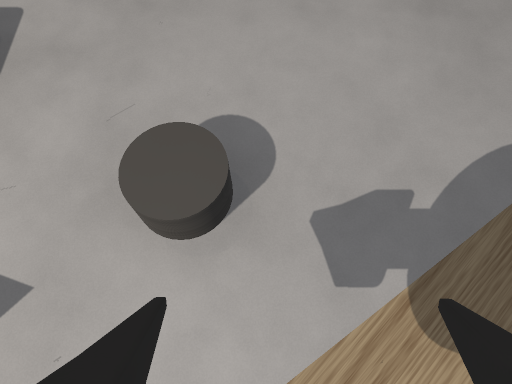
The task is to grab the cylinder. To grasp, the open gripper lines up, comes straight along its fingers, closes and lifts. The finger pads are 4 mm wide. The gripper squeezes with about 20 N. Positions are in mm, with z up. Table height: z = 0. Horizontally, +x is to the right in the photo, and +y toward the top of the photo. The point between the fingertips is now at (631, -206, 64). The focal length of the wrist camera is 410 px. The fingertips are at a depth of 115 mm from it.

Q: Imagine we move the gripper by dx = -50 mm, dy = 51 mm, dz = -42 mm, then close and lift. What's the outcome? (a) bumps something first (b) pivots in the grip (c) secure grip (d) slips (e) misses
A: c
